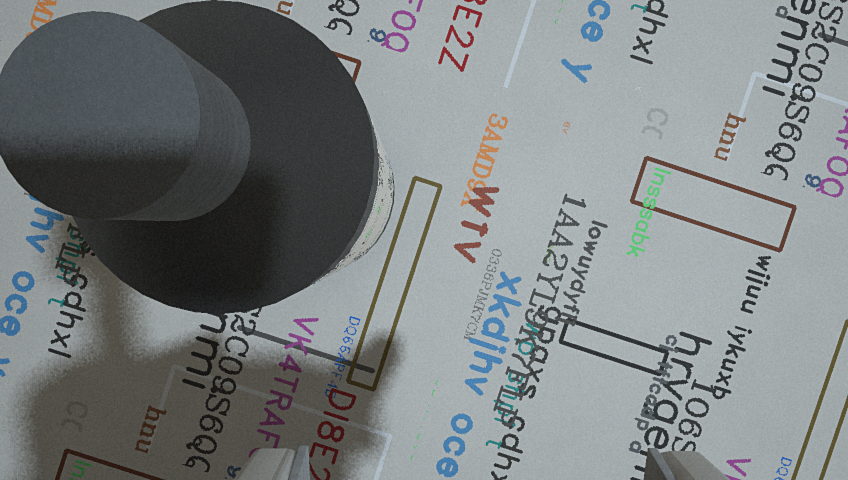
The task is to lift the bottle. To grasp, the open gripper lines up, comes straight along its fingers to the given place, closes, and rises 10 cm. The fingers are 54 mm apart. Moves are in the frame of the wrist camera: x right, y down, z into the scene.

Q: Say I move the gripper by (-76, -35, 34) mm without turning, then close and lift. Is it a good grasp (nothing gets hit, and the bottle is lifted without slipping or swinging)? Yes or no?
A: No
